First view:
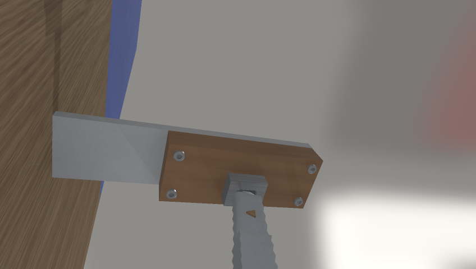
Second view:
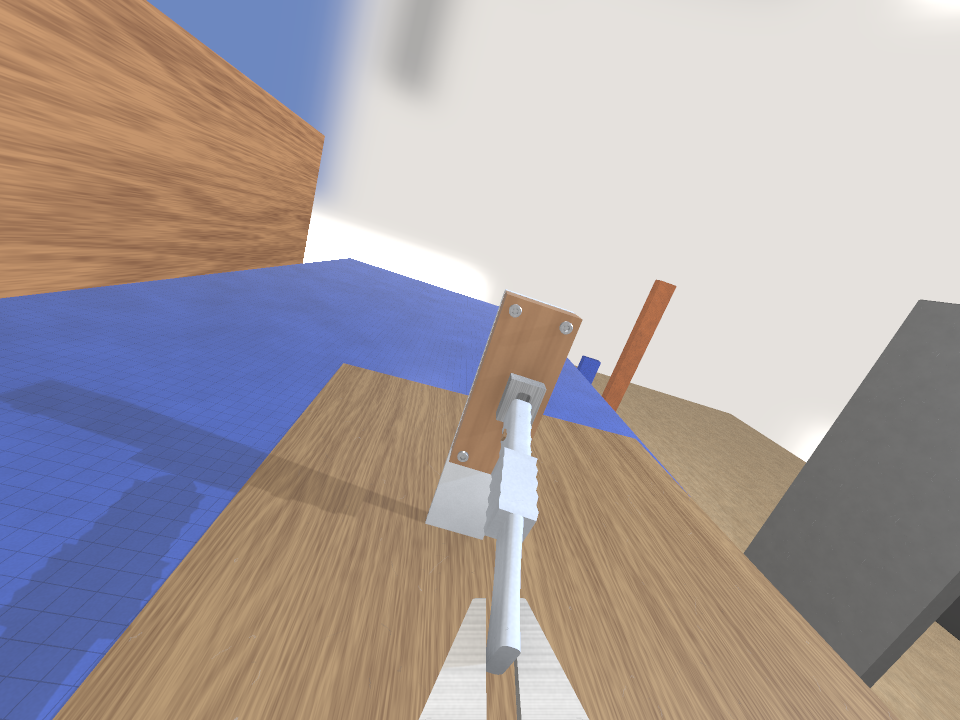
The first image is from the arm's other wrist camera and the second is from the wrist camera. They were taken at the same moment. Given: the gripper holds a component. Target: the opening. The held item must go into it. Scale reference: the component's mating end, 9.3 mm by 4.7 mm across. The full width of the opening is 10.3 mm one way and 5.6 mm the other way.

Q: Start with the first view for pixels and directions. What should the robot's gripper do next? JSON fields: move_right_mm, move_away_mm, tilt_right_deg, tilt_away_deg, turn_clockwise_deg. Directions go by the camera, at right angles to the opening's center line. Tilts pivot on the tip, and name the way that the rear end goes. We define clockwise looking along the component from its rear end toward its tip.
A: {"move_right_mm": -0.6, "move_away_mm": 1.4, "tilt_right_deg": 9, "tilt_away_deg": 8, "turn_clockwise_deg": -1}

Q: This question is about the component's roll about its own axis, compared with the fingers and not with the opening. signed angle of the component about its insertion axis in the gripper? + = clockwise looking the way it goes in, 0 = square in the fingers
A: +18.6°

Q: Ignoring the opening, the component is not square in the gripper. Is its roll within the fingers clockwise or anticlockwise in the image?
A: Clockwise
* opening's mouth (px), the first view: [245, 194]
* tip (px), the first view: [246, 193]
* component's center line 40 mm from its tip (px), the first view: [252, 250]
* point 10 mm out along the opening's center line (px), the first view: [251, 207]
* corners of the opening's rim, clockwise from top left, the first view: [238, 189], [256, 191], [253, 199], [235, 198]
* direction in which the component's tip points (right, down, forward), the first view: [-0.03, -0.39, 0.92]
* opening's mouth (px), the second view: [520, 405]
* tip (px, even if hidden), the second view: [517, 405]
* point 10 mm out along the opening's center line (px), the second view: [522, 415]
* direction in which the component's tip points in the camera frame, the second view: [0.12, -0.46, 0.88]
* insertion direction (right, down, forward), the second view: [0.02, -0.29, 0.96]
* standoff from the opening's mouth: 0.6 mm
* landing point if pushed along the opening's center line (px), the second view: [517, 404]
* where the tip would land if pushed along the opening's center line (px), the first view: [246, 192]

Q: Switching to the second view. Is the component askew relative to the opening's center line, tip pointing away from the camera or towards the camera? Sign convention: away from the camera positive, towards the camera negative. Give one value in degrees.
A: -9.7

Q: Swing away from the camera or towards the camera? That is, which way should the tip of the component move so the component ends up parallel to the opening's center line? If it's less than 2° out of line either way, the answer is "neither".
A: away

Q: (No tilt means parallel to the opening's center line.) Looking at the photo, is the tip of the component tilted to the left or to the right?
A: To the right.
